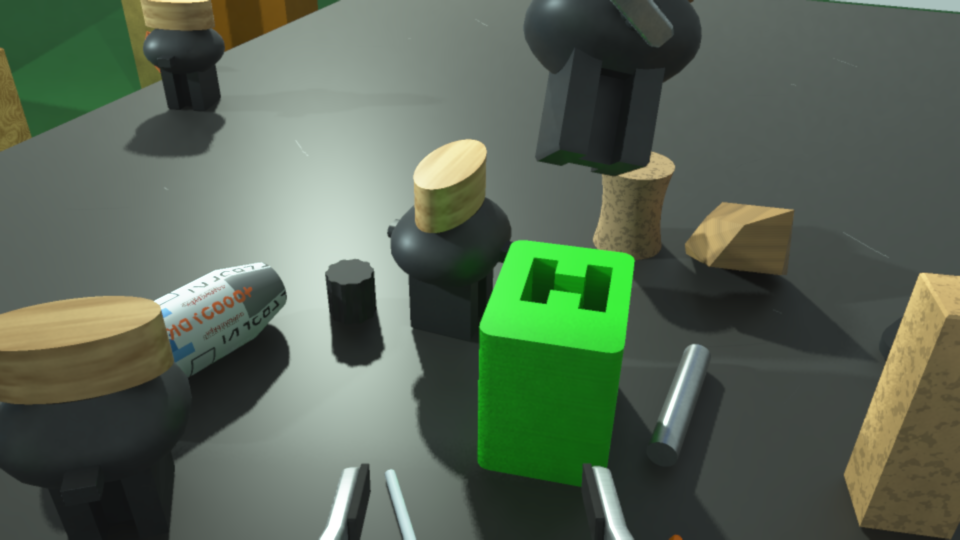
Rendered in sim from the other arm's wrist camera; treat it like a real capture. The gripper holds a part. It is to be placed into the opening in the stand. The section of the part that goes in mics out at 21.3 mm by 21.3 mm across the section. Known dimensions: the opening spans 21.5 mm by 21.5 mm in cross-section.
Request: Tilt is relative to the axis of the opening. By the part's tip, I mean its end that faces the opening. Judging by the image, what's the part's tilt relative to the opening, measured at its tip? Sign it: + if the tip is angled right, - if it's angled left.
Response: -4°
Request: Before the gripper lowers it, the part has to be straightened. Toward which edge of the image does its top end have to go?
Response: Left
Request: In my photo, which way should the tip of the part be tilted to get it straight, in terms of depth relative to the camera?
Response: Away from the camera
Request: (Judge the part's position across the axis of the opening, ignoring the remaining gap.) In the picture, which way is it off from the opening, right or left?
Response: right
